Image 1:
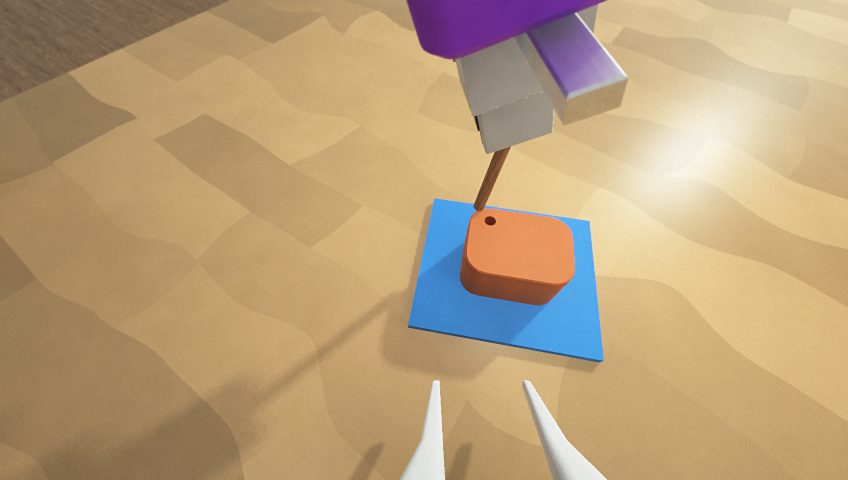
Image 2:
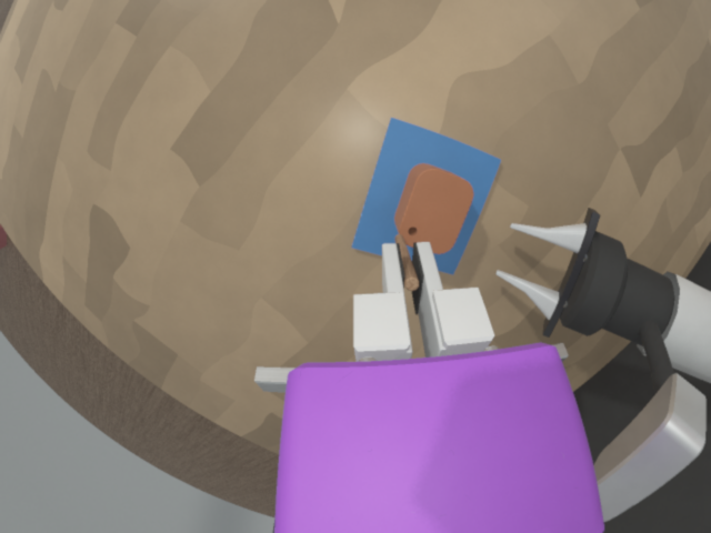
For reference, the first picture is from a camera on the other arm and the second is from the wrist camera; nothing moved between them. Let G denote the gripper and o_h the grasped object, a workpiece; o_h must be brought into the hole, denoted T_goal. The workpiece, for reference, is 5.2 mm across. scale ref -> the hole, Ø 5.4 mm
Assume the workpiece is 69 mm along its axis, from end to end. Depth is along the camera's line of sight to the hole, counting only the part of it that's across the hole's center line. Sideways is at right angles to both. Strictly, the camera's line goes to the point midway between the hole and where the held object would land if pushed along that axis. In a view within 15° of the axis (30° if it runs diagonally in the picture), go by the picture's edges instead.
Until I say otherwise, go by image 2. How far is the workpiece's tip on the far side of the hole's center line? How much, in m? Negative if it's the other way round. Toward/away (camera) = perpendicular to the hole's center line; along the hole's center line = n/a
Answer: 0.0008

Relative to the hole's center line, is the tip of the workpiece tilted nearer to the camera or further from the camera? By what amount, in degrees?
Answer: 9° further

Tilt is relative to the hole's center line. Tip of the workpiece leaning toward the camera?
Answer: No

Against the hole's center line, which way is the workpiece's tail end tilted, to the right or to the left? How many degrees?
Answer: 0°

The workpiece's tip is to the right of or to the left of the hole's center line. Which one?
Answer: left

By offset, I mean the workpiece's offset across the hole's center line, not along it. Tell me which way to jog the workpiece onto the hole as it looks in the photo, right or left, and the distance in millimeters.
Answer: Right, 8.8 millimeters
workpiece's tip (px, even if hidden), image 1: (478, 207)
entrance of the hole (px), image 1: (490, 220)
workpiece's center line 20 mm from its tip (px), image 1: (491, 177)
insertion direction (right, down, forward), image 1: [-0.01, 0.51, 0.86]
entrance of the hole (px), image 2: (412, 231)
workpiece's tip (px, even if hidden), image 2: (399, 238)
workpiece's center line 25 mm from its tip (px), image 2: (402, 250)
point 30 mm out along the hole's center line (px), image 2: (422, 252)
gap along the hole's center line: 0.0005 m
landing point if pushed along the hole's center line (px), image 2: (399, 238)
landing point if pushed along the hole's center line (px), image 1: (478, 208)

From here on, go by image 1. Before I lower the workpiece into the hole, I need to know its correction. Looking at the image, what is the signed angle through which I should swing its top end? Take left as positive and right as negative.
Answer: 6°

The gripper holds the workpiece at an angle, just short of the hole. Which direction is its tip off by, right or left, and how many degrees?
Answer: Left, 6 degrees
